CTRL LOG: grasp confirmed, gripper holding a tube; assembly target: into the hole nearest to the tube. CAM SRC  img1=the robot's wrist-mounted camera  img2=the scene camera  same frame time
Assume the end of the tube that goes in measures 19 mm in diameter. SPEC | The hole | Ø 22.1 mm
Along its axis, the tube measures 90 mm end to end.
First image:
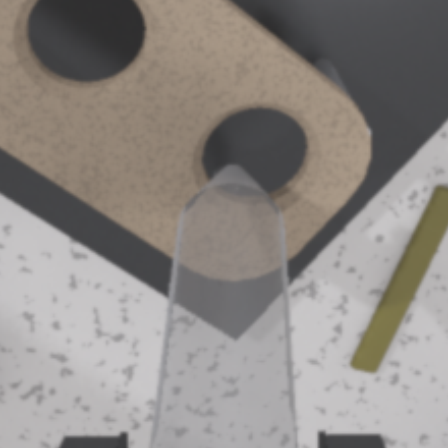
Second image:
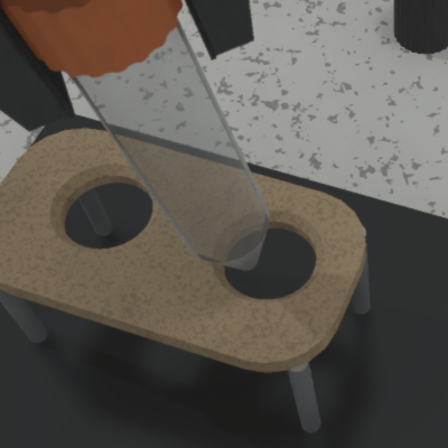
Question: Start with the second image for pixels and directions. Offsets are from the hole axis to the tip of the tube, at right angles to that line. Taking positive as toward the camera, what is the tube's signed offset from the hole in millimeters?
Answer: +2 mm
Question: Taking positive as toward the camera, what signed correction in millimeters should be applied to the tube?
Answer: -2 mm
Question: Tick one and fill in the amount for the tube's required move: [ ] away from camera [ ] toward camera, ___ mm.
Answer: Away from camera, 2 mm
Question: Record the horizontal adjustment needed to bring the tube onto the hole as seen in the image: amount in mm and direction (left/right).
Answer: 5 mm right
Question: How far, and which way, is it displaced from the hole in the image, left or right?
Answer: 5 mm left
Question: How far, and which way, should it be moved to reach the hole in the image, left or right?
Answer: 5 mm right
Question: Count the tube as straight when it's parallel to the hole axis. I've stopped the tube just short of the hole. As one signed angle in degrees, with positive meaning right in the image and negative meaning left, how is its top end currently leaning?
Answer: -8°
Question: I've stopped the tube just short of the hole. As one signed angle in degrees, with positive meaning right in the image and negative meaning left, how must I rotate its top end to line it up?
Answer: 8°
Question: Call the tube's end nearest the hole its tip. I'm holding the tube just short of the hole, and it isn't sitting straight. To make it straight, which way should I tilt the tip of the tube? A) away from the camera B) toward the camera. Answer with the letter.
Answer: B
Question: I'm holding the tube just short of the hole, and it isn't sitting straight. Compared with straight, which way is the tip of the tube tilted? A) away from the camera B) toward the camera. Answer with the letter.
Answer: A
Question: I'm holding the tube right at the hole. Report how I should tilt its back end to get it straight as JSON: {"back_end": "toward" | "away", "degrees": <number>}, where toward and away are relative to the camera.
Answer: {"back_end": "away", "degrees": 3}
